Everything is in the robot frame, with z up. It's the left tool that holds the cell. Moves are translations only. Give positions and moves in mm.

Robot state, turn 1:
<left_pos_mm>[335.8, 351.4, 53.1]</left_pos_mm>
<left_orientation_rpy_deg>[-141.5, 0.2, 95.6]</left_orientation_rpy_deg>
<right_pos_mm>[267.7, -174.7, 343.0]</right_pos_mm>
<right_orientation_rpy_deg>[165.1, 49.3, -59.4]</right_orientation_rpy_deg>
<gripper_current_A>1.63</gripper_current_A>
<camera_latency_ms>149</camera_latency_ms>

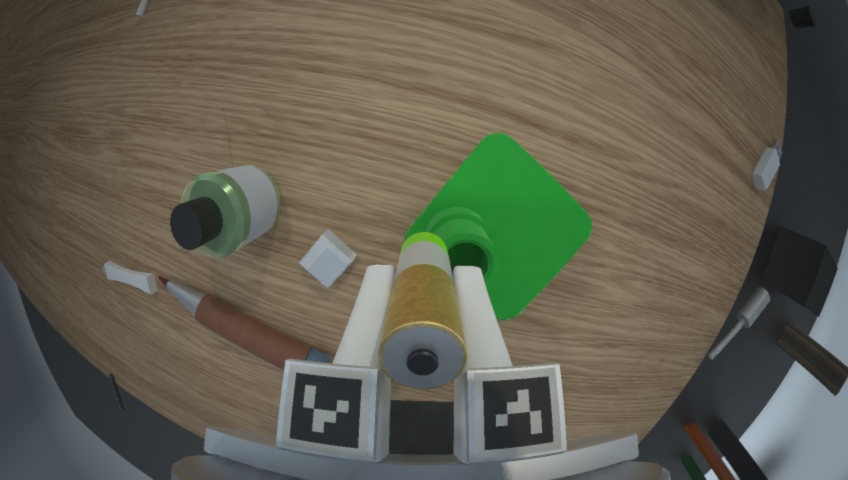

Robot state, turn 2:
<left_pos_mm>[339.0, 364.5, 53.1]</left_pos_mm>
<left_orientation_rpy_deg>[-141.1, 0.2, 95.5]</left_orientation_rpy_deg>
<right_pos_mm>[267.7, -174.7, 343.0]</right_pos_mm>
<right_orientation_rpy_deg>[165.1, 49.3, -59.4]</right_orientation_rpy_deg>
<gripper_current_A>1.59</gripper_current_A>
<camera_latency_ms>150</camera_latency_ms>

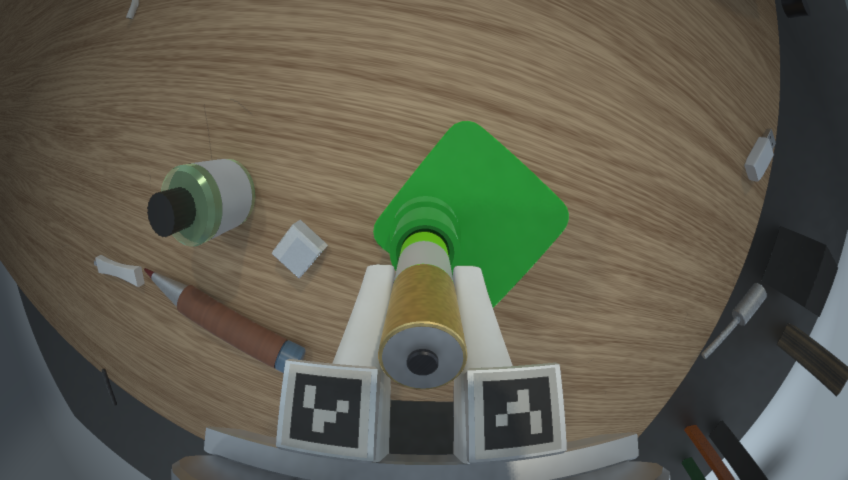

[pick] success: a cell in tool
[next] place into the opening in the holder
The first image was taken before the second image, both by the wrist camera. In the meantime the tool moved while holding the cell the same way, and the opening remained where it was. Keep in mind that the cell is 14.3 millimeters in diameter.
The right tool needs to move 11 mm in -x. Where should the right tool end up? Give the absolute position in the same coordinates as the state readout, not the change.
[256.7, -174.7, 343.0]
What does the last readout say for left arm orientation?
[-141.1, 0.2, 95.5]
